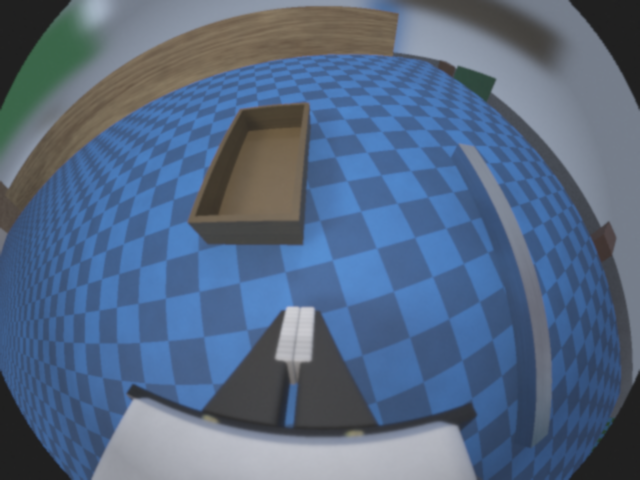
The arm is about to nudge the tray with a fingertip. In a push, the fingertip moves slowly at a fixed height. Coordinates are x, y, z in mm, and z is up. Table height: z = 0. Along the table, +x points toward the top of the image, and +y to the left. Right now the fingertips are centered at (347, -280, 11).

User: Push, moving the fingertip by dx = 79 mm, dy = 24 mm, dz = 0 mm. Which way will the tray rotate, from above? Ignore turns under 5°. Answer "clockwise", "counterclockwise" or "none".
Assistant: none
